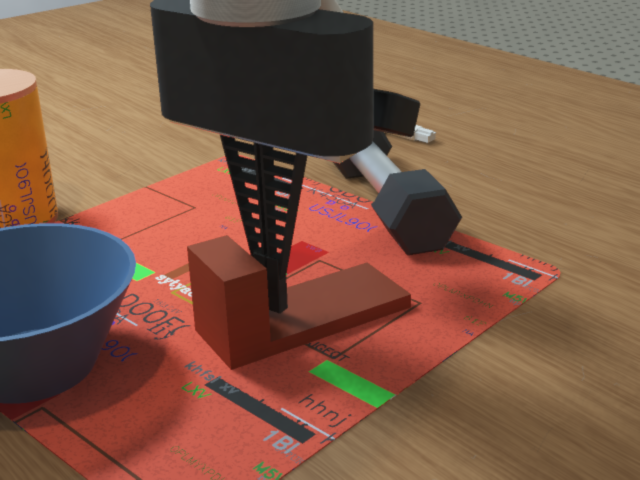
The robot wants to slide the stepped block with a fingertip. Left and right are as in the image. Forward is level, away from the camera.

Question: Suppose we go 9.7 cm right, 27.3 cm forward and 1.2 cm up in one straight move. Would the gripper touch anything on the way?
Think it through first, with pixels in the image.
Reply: Path of the gripper's tip: (272, 306) to (397, 129)
Height above the table: 1.5 cm to 2.6 cm
After 18.1 cm, a finger hits the dumbbell at (372, 181).
Answer: Yes
